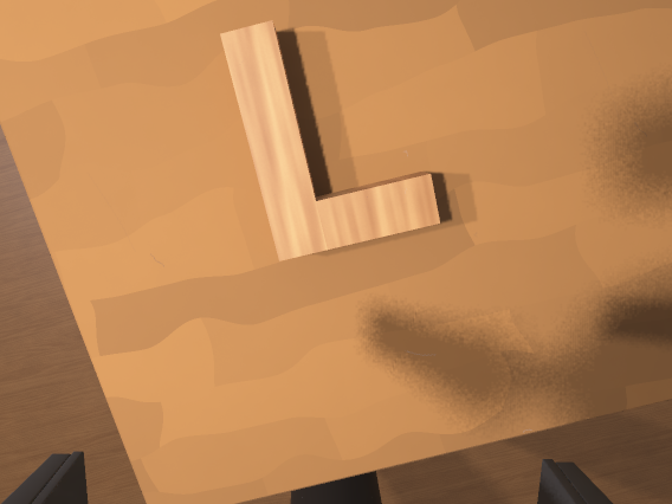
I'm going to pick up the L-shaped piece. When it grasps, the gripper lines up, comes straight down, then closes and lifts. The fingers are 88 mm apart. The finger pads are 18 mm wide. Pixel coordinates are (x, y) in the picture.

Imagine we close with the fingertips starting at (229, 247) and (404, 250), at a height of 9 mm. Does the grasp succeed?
No
